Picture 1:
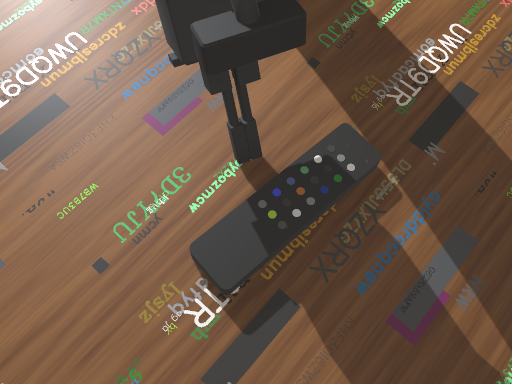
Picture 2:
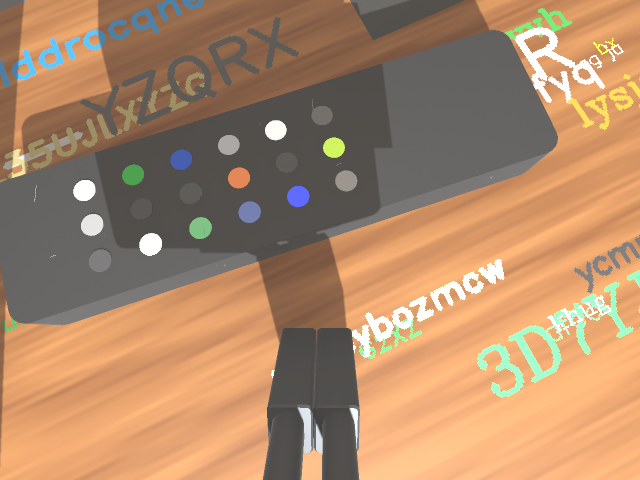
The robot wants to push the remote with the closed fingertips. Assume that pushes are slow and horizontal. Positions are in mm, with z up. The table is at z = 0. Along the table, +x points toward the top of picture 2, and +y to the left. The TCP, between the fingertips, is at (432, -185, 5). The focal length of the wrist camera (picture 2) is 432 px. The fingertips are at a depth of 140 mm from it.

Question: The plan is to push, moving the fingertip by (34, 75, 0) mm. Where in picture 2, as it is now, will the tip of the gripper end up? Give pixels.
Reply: (99, 244)

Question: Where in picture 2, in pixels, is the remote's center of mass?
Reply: (278, 177)

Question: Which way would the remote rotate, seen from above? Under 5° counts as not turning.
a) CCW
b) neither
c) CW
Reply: c
